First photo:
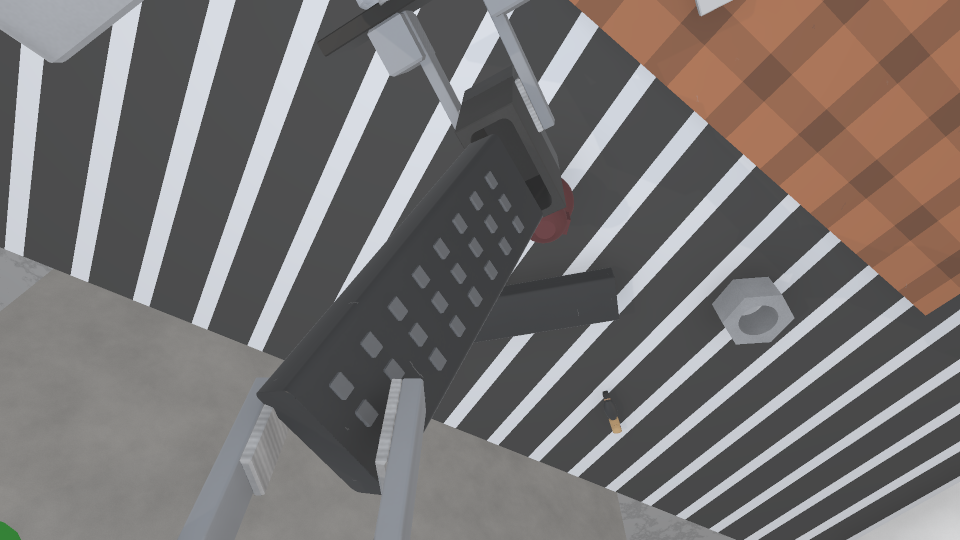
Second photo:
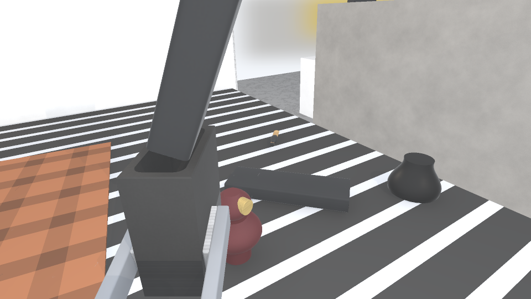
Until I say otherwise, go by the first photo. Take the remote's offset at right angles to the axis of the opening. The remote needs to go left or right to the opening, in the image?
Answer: Right
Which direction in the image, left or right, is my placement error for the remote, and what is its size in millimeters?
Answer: Left, 2.2 mm
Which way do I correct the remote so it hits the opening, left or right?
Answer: right
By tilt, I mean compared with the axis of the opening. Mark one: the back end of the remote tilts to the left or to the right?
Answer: left
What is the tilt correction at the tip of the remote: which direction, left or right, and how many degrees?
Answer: Left, 20°
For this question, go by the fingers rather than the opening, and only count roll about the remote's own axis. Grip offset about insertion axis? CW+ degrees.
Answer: -33°
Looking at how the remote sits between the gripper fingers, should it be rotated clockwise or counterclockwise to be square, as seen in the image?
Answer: Clockwise
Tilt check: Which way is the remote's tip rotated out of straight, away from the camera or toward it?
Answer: The tip is rotated 8° toward the camera.
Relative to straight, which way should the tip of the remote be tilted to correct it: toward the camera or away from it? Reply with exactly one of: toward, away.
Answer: away
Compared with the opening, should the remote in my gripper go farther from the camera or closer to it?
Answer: It should go closer to the camera.
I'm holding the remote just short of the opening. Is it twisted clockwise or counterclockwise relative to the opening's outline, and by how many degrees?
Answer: Counterclockwise, 3 degrees.
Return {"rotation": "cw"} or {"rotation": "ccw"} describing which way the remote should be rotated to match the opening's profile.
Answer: {"rotation": "cw"}
